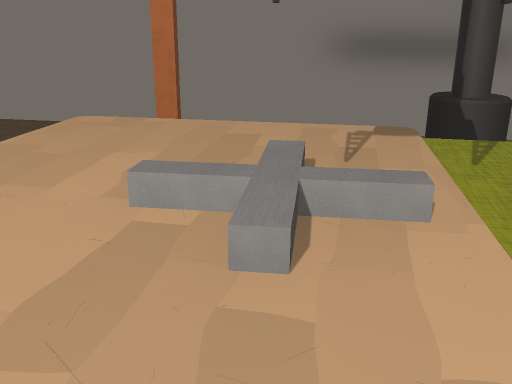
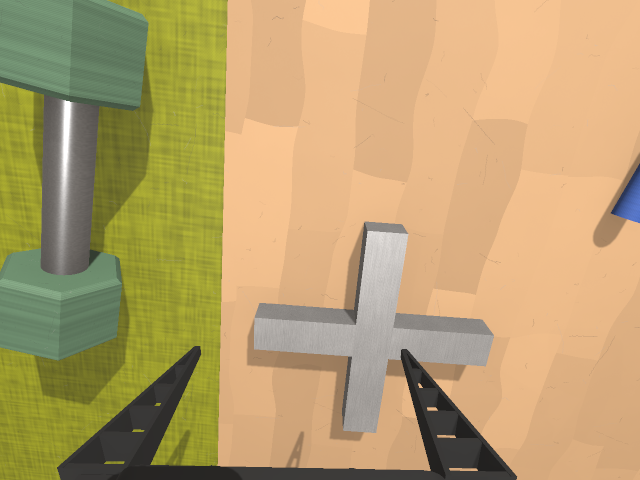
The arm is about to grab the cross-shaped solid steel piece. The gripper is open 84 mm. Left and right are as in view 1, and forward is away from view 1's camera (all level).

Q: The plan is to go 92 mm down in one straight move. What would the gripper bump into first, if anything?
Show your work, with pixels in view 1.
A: Path of the gripper's tip: (389, 3) to (370, 226)
Height above the table: 103 mm to 11 mm
After 83 mm, a finger hits the cross-shaped solid steel piece at (275, 206).
Answer: The cross-shaped solid steel piece
